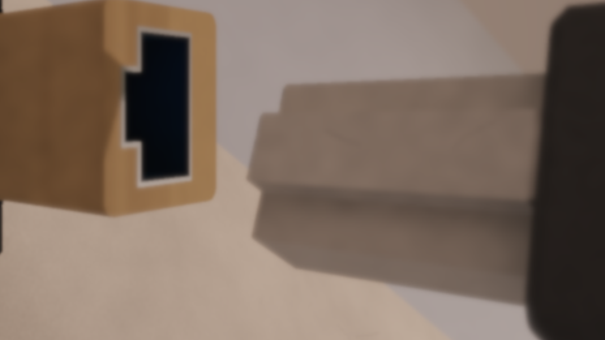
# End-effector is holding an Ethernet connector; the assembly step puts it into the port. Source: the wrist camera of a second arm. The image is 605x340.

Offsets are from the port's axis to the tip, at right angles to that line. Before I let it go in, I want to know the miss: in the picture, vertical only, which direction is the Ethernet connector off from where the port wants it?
Down

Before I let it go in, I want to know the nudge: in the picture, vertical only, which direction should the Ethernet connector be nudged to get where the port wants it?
Up

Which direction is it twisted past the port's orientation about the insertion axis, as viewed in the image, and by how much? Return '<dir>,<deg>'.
clockwise,26

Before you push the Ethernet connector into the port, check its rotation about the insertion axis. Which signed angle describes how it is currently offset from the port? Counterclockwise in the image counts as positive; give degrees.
-26°

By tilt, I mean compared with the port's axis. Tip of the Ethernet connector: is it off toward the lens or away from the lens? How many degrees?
Away from the lens, 2°
